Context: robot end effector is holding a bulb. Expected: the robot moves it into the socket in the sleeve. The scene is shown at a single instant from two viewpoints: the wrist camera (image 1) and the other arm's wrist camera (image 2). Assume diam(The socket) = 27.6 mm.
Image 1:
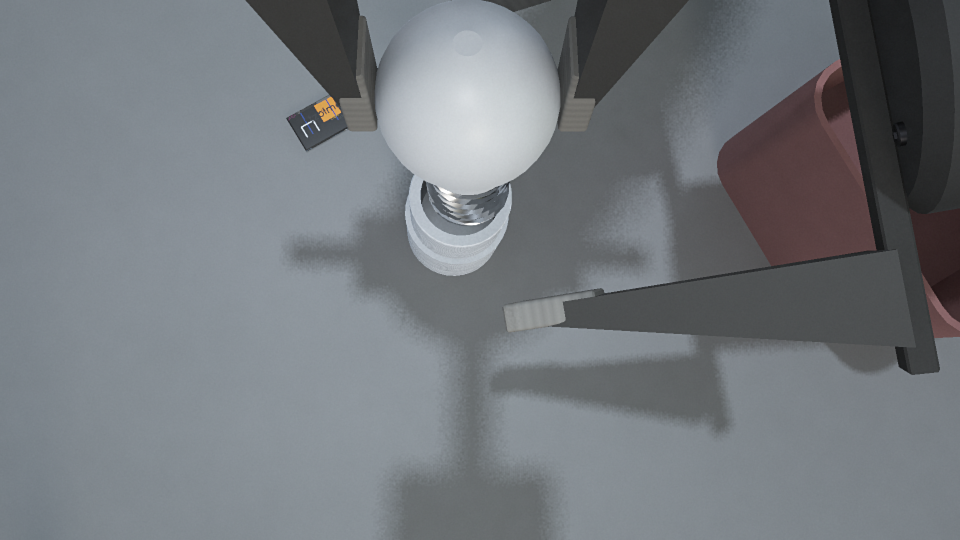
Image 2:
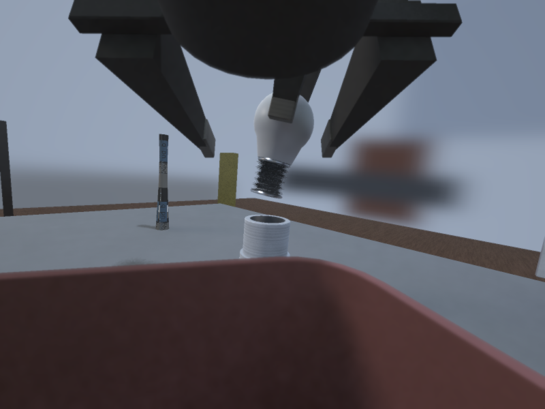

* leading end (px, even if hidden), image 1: [467, 189]
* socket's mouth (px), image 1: [460, 195]
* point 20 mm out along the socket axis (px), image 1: [464, 180]
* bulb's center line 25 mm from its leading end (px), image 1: [467, 153]
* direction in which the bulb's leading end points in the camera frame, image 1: [-0.02, 0.29, 0.96]
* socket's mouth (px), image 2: [267, 219]
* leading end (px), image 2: [266, 194]
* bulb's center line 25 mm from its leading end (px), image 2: [274, 162]
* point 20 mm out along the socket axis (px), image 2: [269, 193]
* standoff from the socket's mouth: 18.8 mm
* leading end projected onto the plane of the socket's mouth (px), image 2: [264, 219]
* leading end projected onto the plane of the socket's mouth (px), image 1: [464, 203]

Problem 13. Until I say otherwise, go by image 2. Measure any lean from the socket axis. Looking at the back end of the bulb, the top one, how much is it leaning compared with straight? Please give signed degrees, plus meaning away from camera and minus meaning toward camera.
+2°

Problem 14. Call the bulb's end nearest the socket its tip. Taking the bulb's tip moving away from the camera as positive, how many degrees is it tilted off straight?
-2°

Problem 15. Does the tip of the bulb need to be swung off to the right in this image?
Yes.

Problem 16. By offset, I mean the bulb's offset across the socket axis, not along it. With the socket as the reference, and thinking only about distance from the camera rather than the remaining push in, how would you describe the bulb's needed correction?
Further from the camera

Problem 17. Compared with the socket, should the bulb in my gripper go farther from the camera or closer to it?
It should go farther from the camera.
